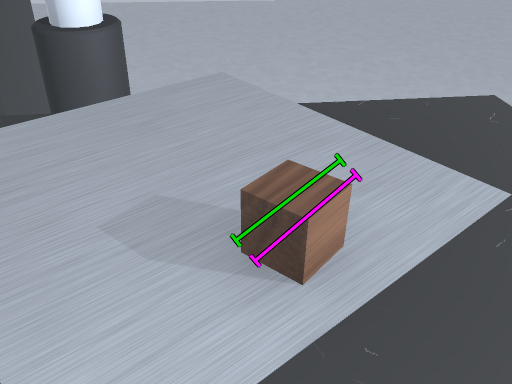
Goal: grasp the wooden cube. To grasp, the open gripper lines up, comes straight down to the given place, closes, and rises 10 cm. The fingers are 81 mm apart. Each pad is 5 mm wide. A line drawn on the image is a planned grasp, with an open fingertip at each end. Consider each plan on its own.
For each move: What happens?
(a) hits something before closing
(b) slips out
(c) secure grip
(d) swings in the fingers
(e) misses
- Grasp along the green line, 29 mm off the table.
c
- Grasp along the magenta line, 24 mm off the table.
c
